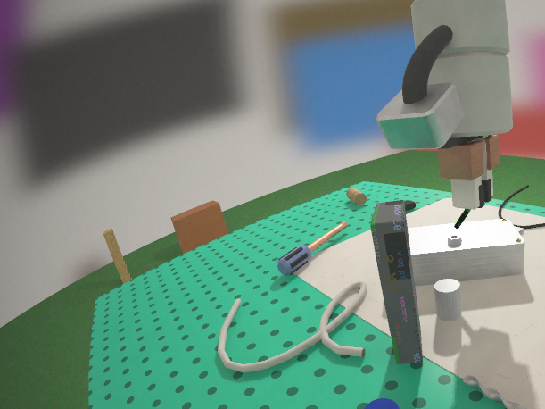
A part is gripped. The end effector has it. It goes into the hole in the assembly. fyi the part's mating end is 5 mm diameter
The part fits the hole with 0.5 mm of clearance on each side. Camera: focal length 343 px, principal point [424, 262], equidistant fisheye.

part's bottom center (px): [456, 227]
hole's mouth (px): [454, 236]
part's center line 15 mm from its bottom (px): [465, 213]
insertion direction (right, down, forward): [0.10, 0.88, 0.46]
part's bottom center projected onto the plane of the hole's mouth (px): [456, 237]
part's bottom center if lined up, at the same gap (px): [453, 227]
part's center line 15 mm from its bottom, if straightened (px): [454, 211]
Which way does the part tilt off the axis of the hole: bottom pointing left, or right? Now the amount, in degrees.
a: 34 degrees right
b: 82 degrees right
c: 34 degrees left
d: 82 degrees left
c
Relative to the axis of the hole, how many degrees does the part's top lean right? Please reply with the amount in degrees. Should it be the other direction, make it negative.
34
